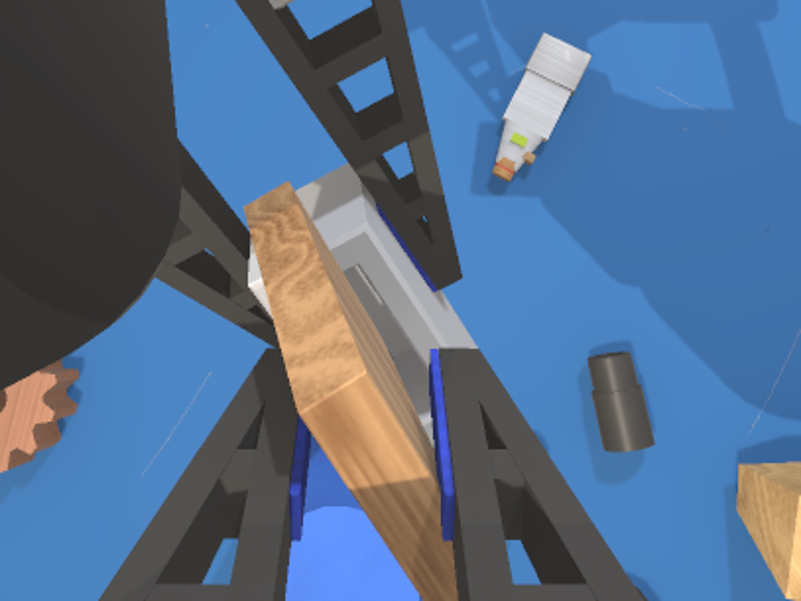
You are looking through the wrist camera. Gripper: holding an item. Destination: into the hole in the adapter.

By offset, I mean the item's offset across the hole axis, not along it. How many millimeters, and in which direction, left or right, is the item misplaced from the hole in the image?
8.1 mm, left
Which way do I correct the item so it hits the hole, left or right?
right
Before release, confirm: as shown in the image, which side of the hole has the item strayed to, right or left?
Left
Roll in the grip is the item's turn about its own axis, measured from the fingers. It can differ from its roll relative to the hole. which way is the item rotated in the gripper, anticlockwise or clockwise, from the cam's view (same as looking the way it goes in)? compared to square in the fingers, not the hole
anticlockwise
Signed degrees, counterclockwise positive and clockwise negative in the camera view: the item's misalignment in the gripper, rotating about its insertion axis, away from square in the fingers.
27°
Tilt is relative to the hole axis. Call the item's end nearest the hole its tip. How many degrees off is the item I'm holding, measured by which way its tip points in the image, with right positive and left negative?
-10°
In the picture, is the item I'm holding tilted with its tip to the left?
Yes
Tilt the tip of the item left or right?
Right
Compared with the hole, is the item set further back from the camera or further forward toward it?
Further forward
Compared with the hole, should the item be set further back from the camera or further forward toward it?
Further back
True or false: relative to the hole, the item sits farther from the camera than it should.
False
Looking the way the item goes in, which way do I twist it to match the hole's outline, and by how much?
Counterclockwise, 3°
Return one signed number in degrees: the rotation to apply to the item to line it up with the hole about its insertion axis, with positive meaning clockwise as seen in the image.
-3
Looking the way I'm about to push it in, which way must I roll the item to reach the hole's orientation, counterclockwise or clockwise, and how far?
Counterclockwise, 3°.
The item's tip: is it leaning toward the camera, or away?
away
